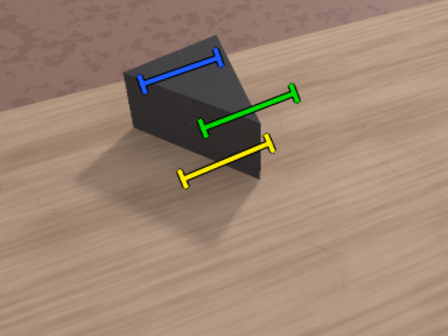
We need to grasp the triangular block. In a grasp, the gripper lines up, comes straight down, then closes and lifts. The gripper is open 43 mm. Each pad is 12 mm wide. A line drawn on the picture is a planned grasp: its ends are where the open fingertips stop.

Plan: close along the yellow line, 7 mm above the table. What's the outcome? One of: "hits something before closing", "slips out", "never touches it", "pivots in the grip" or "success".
success
